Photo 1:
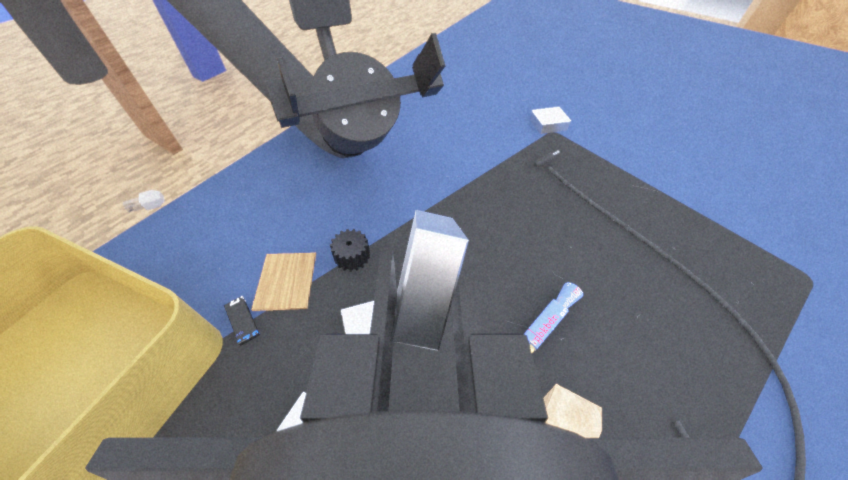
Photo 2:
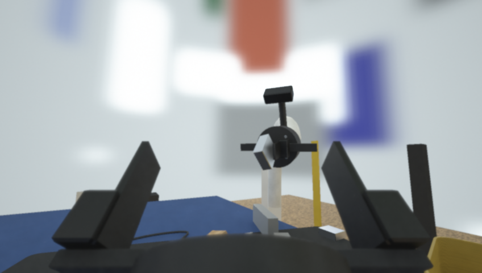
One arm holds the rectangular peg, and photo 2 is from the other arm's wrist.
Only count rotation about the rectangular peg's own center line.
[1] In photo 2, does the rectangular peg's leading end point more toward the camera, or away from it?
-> toward
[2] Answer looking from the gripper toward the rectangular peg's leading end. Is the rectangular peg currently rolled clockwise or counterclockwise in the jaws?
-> clockwise
